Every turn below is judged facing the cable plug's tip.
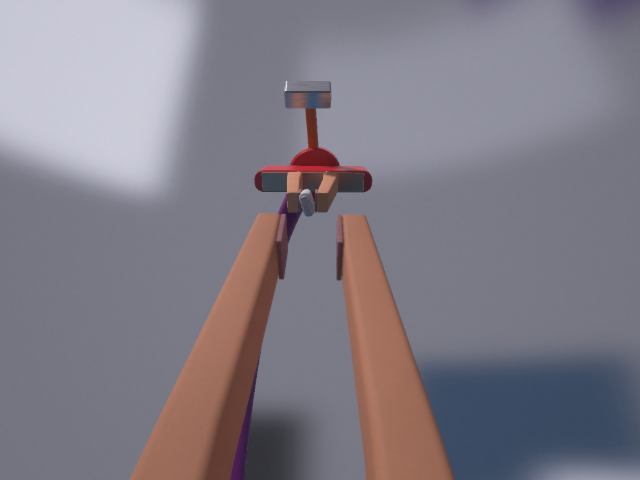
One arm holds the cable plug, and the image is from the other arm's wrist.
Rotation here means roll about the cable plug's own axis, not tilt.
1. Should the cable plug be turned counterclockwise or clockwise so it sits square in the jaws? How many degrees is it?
18° clockwise

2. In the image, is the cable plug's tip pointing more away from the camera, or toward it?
Toward
